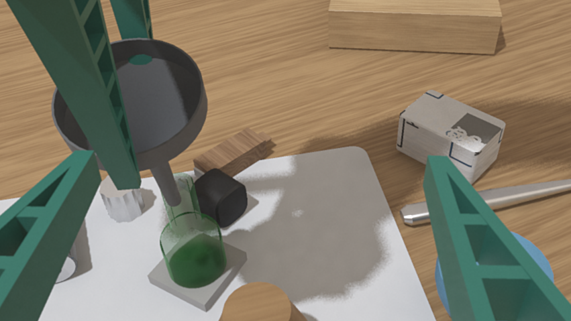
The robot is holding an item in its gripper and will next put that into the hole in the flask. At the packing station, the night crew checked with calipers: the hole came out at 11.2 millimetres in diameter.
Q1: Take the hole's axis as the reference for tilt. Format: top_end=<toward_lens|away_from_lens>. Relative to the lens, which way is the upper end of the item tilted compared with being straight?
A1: top_end=toward_lens

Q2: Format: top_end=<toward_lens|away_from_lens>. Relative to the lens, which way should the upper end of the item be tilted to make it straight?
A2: top_end=away_from_lens

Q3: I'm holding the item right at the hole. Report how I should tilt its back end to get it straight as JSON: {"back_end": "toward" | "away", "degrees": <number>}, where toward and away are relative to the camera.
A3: {"back_end": "away", "degrees": 15}

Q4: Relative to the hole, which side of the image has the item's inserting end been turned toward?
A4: Right

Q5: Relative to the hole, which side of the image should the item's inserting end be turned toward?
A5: Left

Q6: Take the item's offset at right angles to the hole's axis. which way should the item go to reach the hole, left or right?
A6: right

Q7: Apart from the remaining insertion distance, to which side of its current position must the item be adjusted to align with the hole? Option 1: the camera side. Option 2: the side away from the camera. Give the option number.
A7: 2
